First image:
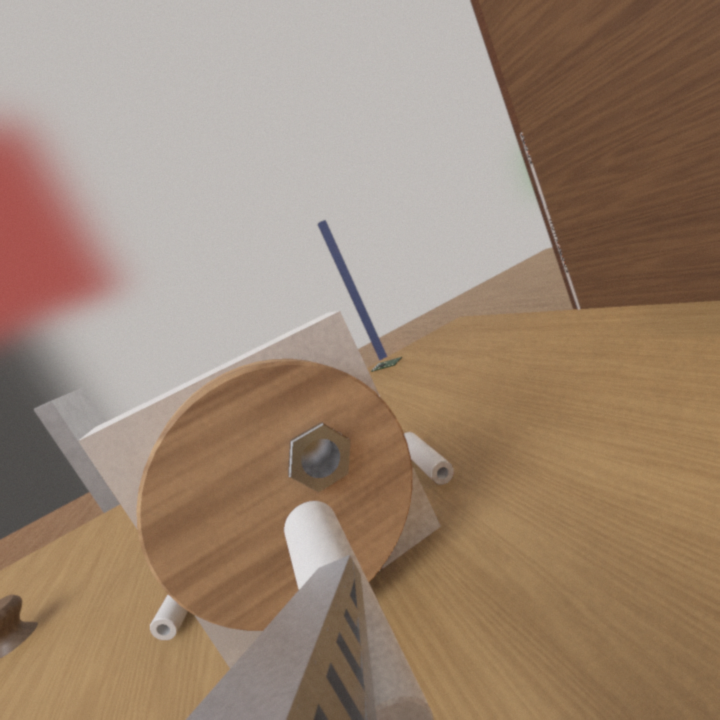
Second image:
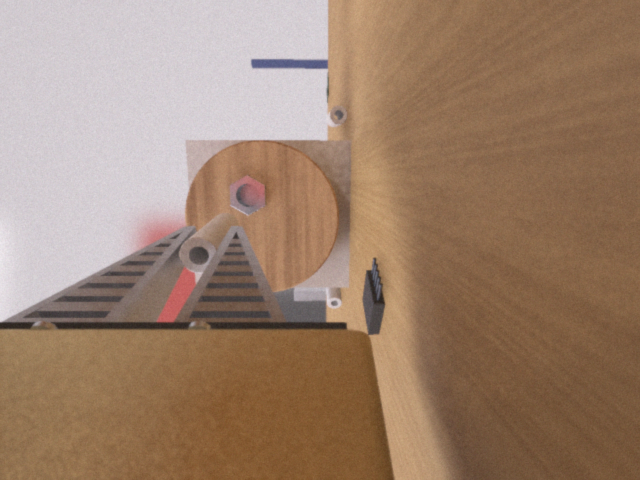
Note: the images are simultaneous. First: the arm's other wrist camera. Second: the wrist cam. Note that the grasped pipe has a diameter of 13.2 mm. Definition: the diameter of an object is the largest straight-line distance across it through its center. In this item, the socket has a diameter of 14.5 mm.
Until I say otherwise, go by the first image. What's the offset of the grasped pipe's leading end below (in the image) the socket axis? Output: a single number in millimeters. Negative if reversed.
+3.1
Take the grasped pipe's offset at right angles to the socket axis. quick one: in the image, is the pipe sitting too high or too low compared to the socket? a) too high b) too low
b
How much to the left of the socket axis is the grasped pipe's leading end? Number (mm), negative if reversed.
+13.4
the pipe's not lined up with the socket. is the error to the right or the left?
to the left
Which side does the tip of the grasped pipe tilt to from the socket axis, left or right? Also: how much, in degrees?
right, 1°
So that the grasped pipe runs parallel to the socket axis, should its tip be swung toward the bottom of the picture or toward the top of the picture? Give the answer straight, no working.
down
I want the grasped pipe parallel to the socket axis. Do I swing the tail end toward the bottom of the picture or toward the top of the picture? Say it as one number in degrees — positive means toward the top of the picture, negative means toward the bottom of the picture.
+6
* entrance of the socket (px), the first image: [320, 458]
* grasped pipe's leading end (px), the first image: [310, 525]
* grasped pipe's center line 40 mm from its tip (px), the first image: [360, 660]
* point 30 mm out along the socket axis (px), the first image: [345, 488]
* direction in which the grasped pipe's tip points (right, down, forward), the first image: [-0.32, -0.16, 0.93]
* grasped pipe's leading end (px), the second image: [226, 225]
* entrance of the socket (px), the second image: [247, 195]
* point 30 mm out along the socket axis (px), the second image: [236, 197]
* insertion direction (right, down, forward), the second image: [-0.03, -0.18, 0.98]
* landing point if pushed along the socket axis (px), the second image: [243, 216]
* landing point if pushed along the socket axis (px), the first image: [284, 471]
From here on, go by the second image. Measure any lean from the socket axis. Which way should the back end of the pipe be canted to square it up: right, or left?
It should be canted left.
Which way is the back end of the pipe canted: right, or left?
It's canted right.
